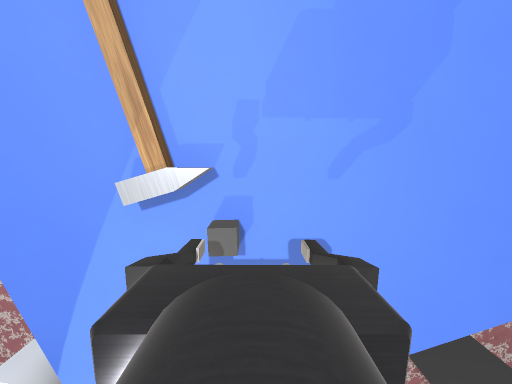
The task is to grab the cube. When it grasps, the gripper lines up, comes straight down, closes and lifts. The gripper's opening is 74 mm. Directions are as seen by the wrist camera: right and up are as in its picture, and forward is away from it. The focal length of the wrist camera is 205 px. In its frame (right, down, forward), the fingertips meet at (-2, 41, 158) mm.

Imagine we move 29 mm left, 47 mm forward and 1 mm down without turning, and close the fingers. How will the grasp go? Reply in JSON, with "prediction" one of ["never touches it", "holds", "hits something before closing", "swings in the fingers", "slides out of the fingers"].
{"prediction": "holds"}

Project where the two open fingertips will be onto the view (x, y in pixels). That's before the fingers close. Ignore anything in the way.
(187, 234) and (261, 234)

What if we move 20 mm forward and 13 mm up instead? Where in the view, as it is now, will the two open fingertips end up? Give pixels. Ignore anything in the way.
(210, 224) and (296, 224)

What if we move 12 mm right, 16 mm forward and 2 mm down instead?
(223, 243) and (310, 243)

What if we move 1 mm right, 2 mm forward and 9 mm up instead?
(207, 233) and (301, 233)

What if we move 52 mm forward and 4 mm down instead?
(217, 236) and (289, 236)
